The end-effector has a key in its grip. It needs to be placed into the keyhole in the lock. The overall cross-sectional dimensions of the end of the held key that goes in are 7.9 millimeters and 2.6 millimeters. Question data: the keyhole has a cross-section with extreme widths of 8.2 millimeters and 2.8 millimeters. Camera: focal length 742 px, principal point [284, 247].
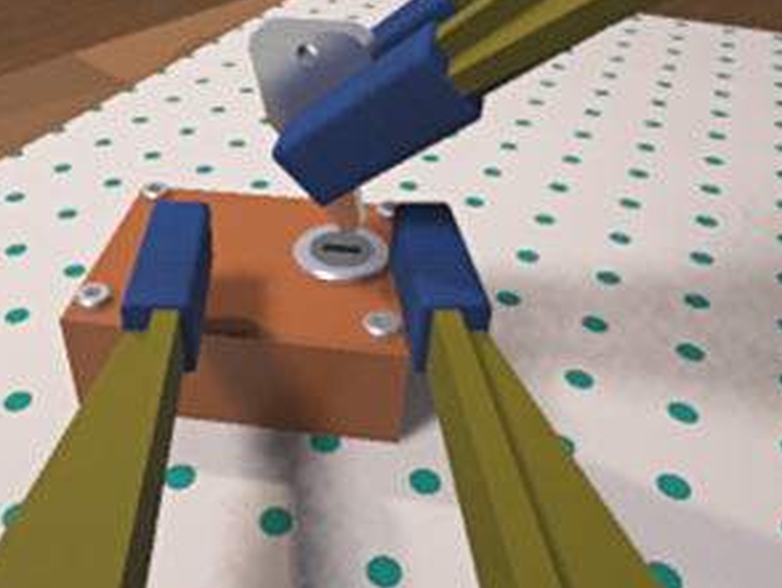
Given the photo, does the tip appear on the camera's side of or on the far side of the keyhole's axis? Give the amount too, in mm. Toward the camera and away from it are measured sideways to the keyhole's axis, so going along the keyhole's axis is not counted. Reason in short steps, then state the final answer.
Tip at [347, 229], keyhole at [341, 248]
Gap along the axis ≈ 9.0 mm
Pushed straight in, it lands at [346, 265]
Its miss has a component of 15.9 px towards the camera
Scale that way ≈ 2.71 px/mm
Offset = 15.9 / 2.71 = 5.9 mm
Answer: Camera's side, 5.9 mm

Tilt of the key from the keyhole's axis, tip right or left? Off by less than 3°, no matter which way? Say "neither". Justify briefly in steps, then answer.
Tip at [347, 229]
30 mm back along its center line: [322, 102]
If it were straight, that would be at [355, 89]
The difference has a component of 31.8 px left
At about 5.62 px/mm, that's 31.8 / 5.62 = 5.7 mm
Its top leans asin(5.7 / 30) = 11° that way, so its tip points right
Answer: Right

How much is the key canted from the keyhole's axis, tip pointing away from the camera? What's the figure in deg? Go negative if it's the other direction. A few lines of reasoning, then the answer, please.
If it were straight, the key would be seen about 57° from end-on
It's seen about 49° from end-on
Its top leans 57 - 49 = 8° towards the camera, so its tip points away from the camera
Answer: 8

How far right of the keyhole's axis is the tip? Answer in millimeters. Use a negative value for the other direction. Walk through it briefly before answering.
Tip at [347, 229], keyhole at [341, 248]
Gap along the axis ≈ 9.0 mm
Pushed straight in, it lands at [346, 265]
Its miss has a component of 5.6 px right
Scale that way ≈ 4.7 px/mm
Offset = 5.6 / 4.7 = 1.2 mm
Answer: 1.2

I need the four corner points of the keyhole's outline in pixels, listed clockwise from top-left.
[323, 243], [360, 246], [359, 254], [321, 251]

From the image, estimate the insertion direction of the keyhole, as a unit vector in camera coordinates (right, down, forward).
[0.00, 0.82, 0.57]

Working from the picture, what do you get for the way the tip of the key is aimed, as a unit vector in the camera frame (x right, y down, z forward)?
[0.20, 0.73, 0.65]
